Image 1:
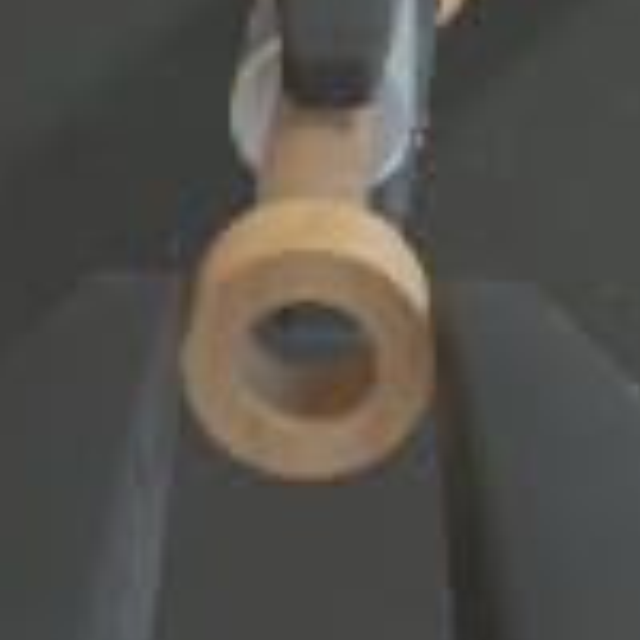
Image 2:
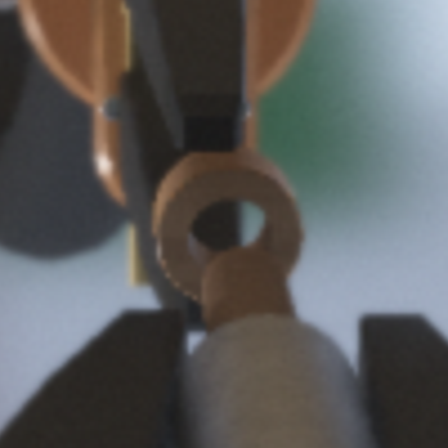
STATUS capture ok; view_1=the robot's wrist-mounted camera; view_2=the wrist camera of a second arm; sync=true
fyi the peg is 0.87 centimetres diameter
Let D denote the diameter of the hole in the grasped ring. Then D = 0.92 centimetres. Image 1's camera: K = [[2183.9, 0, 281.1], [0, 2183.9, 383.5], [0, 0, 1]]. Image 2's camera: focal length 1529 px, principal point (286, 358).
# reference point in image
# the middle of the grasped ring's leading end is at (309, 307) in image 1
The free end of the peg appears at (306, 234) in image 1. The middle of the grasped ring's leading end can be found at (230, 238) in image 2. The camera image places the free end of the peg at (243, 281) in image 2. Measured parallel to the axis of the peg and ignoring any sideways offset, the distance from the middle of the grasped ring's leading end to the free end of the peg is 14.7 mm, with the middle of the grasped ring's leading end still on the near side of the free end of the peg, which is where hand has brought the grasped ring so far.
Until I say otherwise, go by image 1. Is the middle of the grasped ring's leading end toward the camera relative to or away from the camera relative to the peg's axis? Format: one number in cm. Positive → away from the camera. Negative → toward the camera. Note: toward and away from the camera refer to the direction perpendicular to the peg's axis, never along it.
-0.05
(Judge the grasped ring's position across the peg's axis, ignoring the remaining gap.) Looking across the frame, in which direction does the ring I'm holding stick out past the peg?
To the right.
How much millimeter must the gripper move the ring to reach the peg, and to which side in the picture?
0.8 mm to the left
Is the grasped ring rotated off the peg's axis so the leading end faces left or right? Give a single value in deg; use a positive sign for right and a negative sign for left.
-2
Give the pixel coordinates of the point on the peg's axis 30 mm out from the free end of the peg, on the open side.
(285, 412)
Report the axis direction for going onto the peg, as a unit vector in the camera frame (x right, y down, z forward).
[0.06, -0.43, 0.90]
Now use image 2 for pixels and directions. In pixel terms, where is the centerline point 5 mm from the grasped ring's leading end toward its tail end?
(227, 225)
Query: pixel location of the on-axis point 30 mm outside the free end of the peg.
(226, 187)
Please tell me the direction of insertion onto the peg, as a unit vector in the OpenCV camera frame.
[0.09, 0.41, -0.91]
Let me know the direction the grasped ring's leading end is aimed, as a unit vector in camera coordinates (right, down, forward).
[0.10, 0.38, -0.92]
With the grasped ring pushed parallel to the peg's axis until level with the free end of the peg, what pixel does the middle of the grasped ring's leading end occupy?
(239, 288)
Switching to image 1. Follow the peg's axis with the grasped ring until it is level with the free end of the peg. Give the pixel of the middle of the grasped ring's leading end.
(318, 229)
